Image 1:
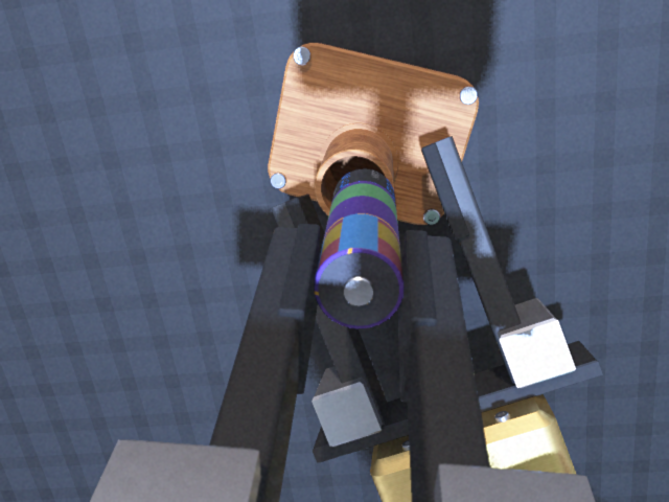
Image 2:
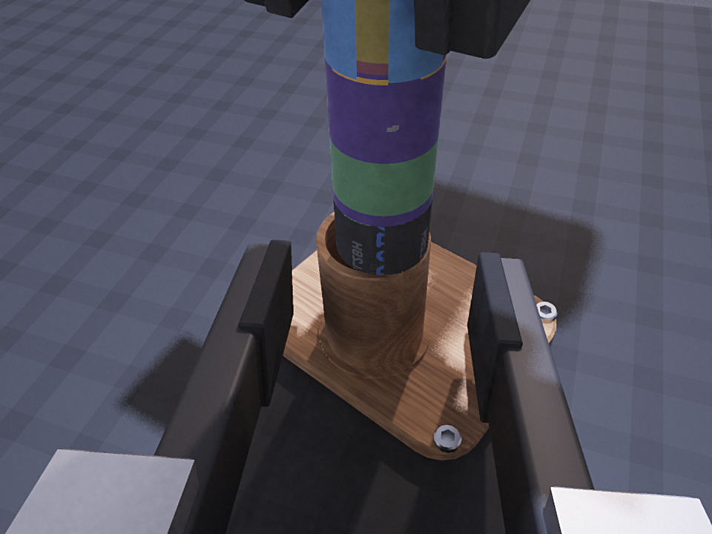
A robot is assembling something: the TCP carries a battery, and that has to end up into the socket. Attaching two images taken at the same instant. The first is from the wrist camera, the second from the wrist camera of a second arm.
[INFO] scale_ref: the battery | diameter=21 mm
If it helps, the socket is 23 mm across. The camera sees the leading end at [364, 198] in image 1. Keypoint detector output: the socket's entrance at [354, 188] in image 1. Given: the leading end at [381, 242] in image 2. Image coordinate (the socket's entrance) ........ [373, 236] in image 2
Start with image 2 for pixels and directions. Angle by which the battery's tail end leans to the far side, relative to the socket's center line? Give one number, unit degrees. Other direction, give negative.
0
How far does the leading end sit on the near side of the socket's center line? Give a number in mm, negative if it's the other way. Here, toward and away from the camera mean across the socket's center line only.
4
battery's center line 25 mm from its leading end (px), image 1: [362, 223]
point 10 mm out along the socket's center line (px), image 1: [352, 197]
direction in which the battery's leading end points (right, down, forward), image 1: [0.07, -0.38, 0.92]
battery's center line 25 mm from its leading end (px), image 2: [383, 152]
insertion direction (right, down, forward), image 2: [0.03, 0.69, 0.73]
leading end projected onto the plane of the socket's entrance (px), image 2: [381, 249]
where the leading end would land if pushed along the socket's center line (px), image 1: [364, 196]
